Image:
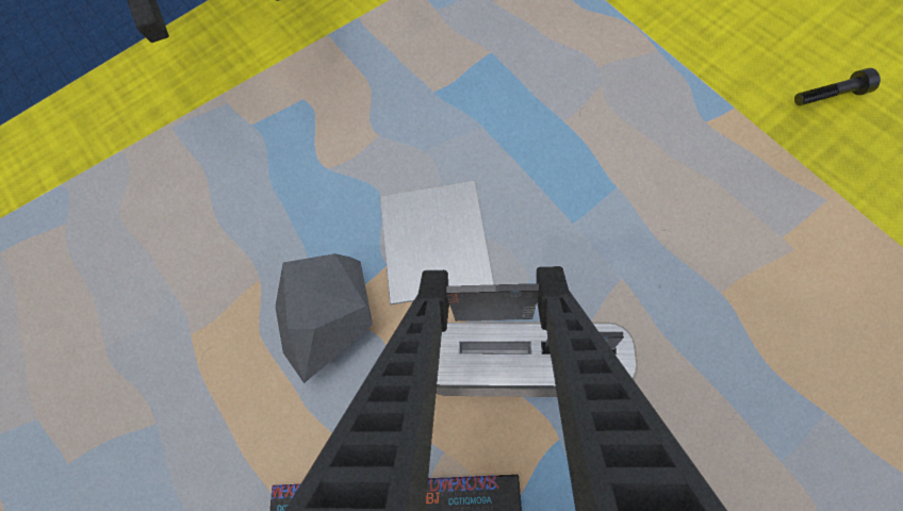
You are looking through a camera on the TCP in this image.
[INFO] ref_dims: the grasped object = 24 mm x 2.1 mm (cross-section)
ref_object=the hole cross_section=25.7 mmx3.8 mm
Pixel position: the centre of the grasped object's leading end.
(493, 317)
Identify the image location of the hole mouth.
(494, 347)
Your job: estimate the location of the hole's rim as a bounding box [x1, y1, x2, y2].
[460, 342, 530, 352]
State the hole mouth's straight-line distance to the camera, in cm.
19.9 cm
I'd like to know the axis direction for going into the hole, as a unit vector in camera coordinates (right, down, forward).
[0.09, 0.40, 0.91]
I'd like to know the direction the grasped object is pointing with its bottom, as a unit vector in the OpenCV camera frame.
[0.09, 0.35, 0.93]
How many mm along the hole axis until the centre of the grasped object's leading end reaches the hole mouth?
Hard to tell from nearly end-on: about 27 to 48 mm. A look from the side would help.
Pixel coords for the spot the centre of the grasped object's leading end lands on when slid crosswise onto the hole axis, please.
(493, 323)
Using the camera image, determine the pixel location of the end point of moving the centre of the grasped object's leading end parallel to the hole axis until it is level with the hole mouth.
(494, 342)
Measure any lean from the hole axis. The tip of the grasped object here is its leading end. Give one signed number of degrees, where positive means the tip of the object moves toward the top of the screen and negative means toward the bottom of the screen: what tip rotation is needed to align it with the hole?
-3
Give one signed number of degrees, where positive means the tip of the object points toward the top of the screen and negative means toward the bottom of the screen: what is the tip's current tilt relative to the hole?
3
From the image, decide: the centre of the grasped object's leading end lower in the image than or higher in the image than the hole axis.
Higher
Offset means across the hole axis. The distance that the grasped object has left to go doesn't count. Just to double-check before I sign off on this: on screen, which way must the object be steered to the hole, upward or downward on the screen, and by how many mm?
Downward, 2.0 mm
